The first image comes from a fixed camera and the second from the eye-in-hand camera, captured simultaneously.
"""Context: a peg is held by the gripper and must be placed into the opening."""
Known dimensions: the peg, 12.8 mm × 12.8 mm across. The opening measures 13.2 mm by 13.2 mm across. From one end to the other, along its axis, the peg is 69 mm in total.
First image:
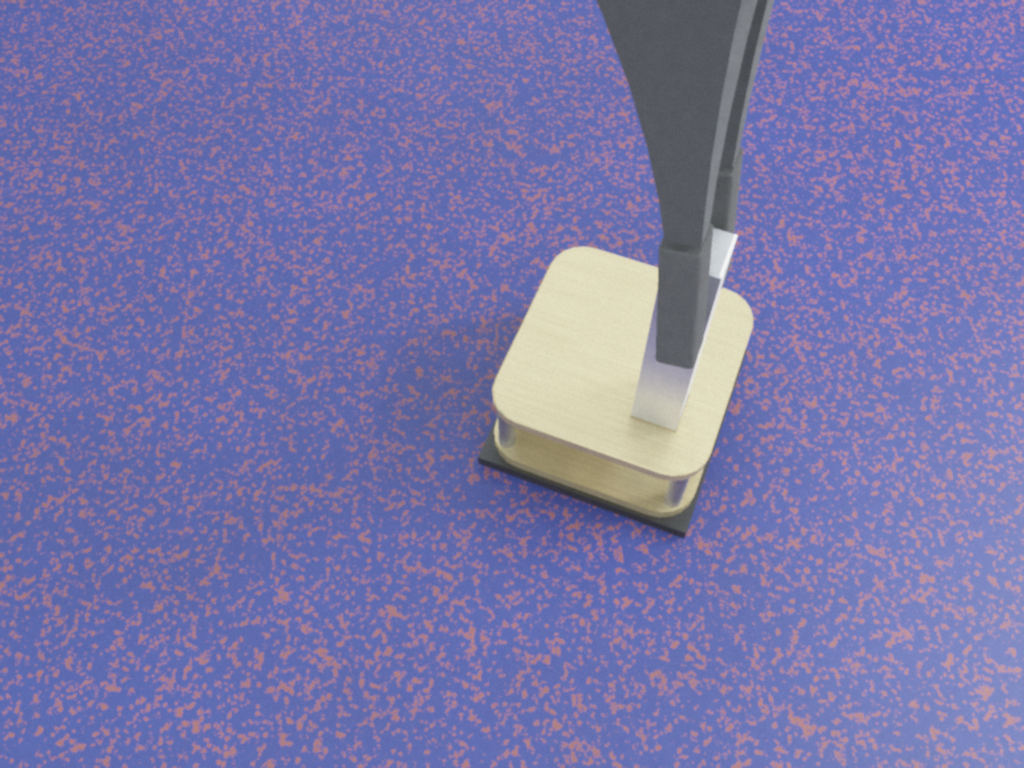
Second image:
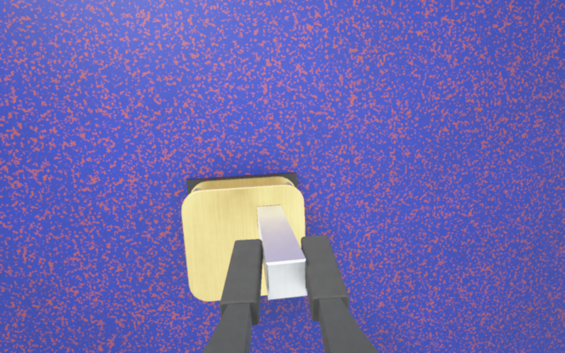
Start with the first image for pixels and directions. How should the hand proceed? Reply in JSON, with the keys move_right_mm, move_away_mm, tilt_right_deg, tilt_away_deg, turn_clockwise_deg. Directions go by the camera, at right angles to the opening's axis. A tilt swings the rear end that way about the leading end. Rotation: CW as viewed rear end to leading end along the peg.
{"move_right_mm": 0.0, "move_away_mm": 0.0, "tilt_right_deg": 0, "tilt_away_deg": 0, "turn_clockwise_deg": 0}
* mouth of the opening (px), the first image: [659, 405]
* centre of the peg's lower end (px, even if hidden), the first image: [659, 405]
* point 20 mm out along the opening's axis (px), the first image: [669, 367]
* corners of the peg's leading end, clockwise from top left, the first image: [646, 381], [686, 395], [673, 429], [633, 415]
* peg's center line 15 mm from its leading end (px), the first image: [667, 377]
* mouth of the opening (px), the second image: [269, 217]
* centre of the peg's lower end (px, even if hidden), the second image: [269, 217]
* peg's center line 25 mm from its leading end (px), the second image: [273, 232]
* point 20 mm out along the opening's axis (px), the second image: [272, 229]
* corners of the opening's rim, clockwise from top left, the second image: [256, 206], [280, 204], [281, 227], [257, 229]
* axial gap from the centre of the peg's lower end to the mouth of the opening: 0.2 mm
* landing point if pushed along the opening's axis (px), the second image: [269, 217]
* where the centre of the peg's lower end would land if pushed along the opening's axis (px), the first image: [659, 405]
